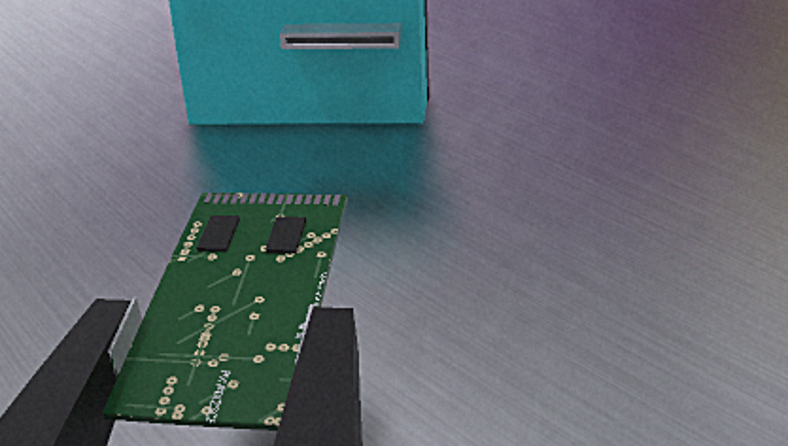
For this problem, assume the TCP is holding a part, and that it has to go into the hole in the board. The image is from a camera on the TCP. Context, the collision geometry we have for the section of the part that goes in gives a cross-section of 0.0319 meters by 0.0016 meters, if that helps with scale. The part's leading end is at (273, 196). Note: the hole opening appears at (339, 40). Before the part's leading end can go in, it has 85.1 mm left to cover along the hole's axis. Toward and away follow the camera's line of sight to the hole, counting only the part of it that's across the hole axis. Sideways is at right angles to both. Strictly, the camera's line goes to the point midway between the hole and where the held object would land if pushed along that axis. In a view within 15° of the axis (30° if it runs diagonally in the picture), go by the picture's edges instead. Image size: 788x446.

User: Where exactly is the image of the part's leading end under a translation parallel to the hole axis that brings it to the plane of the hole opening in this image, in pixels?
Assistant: (338, 35)
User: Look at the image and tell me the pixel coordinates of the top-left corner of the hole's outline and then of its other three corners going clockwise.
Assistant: (285, 38), (393, 37), (393, 43), (285, 44)
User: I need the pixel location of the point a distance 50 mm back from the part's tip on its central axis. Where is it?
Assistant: (215, 359)
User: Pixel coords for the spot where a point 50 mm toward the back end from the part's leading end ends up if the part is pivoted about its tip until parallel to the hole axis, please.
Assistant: (215, 359)
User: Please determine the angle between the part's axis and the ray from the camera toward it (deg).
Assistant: 36.0°
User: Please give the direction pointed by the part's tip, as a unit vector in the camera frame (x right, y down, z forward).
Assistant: [-0.06, -0.54, 0.84]
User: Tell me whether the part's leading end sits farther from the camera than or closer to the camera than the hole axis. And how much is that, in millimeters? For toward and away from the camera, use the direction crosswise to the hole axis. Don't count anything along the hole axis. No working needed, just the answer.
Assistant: closer, 2 mm
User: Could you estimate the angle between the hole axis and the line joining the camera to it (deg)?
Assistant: 25.6°
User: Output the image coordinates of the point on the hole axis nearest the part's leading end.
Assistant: (275, 203)
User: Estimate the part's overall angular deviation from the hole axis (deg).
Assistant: 0.0°
